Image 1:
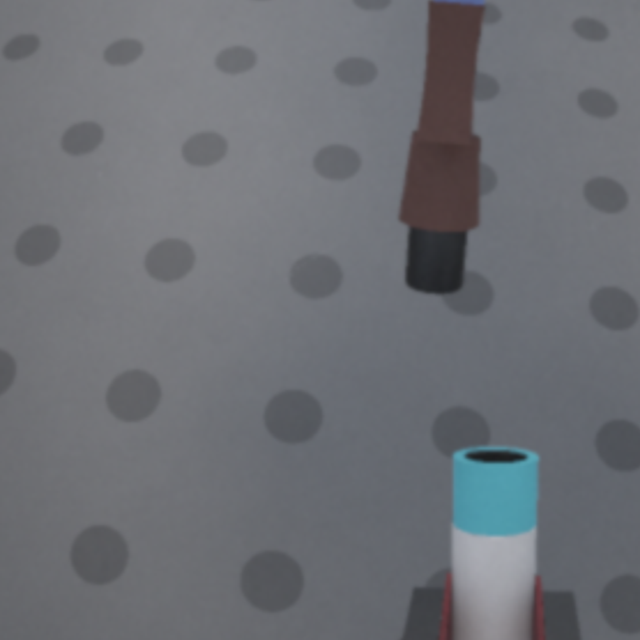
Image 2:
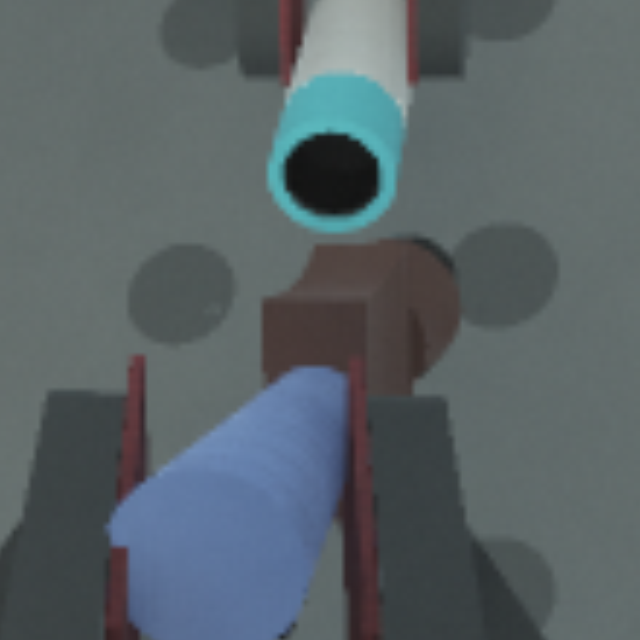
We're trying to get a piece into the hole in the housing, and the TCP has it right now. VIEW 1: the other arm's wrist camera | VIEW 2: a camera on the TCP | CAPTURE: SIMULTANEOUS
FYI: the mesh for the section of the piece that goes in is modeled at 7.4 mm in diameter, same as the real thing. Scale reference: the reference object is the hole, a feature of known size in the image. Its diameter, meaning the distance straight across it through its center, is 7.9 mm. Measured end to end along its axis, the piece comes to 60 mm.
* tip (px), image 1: (433, 284)
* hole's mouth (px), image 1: (495, 456)
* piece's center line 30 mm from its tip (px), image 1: (454, 43)
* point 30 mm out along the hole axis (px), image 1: (500, 227)
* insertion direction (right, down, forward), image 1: [-0.02, 1.00, 0.01]
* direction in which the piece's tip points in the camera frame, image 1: [-0.10, 0.94, 0.31]
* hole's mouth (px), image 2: (332, 176)
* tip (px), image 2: (409, 281)
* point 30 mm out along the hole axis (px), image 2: (290, 367)
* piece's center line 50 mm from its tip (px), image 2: (256, 495)
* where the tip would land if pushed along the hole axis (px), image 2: (427, 145)
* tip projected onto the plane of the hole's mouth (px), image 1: (431, 459)
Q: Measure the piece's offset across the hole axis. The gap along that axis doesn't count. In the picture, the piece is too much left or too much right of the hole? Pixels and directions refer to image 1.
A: Too much left
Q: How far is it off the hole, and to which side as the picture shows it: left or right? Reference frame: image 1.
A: 8 mm to the left
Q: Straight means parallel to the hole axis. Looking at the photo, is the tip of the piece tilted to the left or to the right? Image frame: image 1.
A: To the left.
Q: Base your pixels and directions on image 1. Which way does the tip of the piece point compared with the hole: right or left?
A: Left
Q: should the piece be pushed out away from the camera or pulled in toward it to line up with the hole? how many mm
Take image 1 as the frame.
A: pushed out away from the camera, 3 mm
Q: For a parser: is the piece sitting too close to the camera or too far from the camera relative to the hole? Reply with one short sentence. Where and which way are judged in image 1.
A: It is too close to the camera.
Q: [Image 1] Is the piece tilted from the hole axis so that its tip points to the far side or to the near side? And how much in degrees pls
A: far side, 18°
